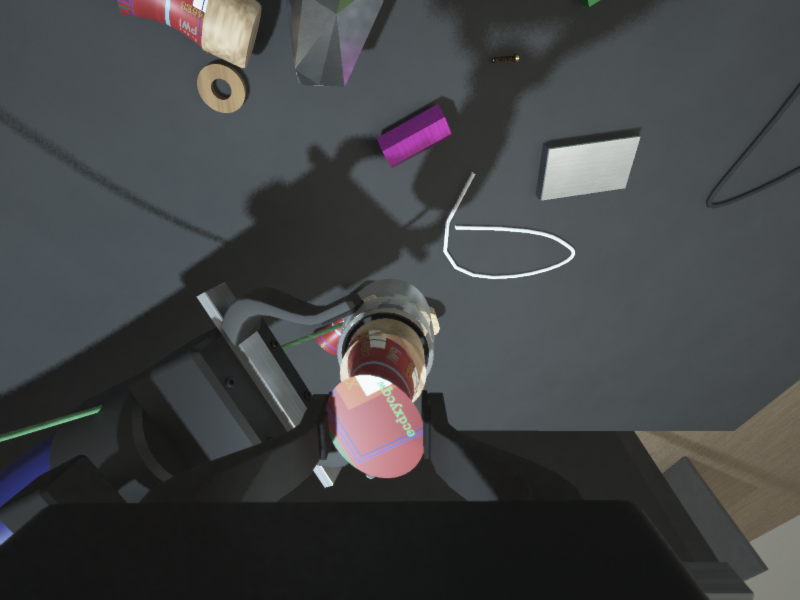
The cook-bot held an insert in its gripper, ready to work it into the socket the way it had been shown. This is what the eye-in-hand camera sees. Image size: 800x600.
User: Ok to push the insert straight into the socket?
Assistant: Yes. It's lined up and straight, so push it straight in.
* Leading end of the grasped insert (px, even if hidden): [385, 353]
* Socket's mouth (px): [385, 354]
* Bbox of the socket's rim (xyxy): [344, 314, 426, 391]
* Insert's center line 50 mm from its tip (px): [377, 417]
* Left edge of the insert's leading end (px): [350, 349]
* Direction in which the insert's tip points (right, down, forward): [0.02, -0.24, 0.97]
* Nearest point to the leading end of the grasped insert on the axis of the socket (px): [385, 354]
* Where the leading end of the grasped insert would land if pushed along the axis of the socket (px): [385, 353]
